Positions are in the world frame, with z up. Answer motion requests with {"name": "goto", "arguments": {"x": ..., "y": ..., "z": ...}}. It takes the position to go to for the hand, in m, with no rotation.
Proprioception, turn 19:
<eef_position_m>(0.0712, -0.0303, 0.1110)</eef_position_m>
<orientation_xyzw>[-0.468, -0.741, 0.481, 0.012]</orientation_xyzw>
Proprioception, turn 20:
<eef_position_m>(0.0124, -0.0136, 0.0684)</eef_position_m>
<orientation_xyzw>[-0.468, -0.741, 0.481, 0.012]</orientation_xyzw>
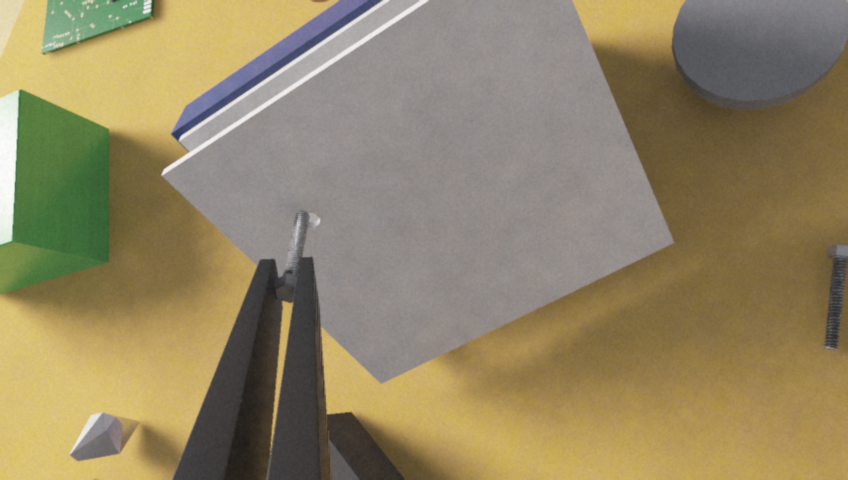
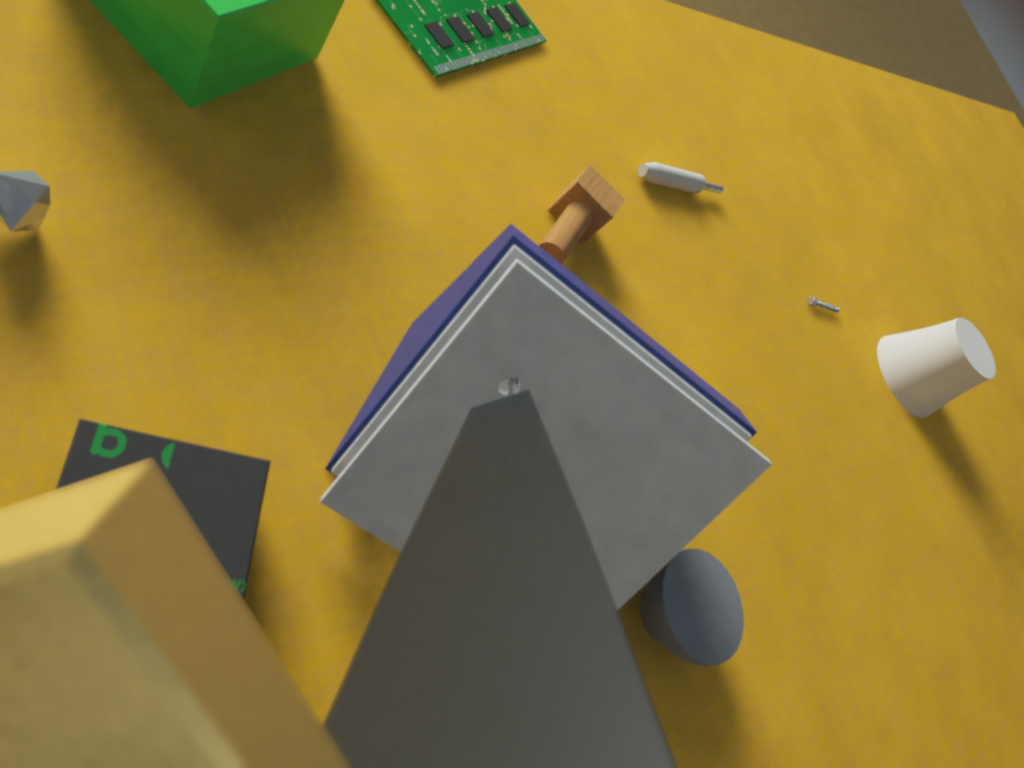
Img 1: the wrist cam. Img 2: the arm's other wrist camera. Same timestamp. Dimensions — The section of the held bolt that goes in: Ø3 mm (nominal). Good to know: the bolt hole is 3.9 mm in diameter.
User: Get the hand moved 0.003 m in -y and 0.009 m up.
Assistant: {"name": "goto", "arguments": {"x": 0.0124, "y": -0.0166, "z": 0.0774}}
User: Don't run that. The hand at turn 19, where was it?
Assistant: (0.0712, -0.0303, 0.1110)
